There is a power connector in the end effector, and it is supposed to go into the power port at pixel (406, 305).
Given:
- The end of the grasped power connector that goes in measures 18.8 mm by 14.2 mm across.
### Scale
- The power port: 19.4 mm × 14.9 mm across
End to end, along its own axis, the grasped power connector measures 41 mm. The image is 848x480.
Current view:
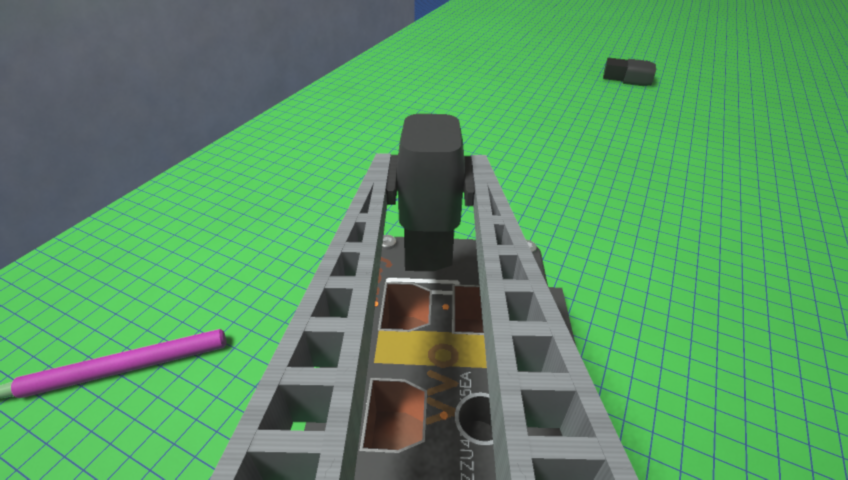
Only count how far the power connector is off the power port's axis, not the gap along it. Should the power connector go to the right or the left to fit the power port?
It should go to the left.
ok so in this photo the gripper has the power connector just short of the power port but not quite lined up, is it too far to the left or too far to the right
too far to the right
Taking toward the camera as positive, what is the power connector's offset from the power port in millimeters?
-7.4 mm
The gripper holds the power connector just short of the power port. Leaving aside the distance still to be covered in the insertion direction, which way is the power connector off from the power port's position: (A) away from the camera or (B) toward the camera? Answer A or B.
A
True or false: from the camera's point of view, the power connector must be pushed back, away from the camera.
False
